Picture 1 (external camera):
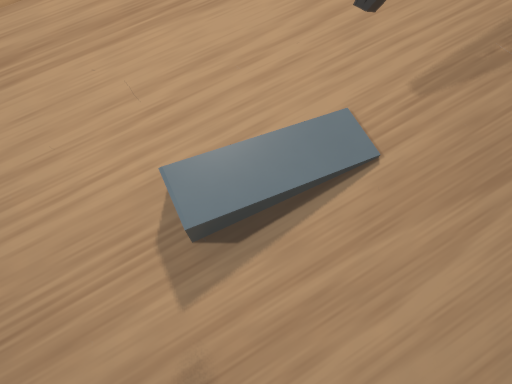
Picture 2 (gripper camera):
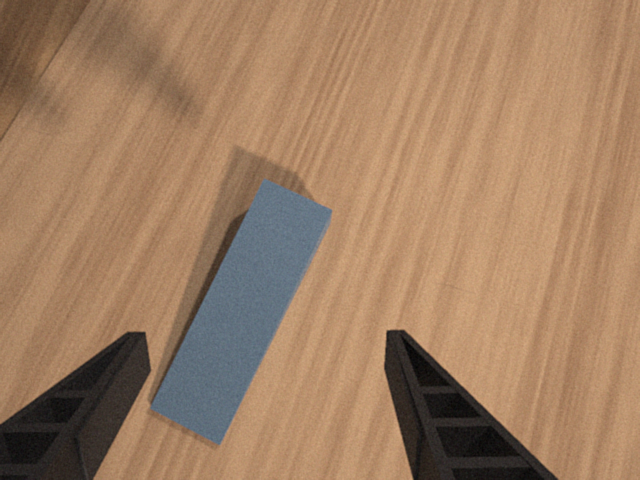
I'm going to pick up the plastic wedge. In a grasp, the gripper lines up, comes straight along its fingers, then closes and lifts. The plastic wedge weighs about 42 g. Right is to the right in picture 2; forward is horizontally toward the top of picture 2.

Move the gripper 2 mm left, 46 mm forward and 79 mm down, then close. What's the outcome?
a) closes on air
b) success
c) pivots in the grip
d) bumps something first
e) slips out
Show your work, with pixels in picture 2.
Open fingertips: (215, 245) and (346, 245)
Their height above the table: 17 mm
Way in: clear.
The fingers overlap it by 4 mm from their tips.
They meet a corner or a slope.
That's too steep for friction to hold.
Answer: e

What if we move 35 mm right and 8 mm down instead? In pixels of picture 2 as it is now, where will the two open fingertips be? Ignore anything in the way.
(294, 351) and (511, 349)

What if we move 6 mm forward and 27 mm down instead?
(181, 333) and (369, 332)

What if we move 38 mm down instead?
(189, 352) and (365, 351)
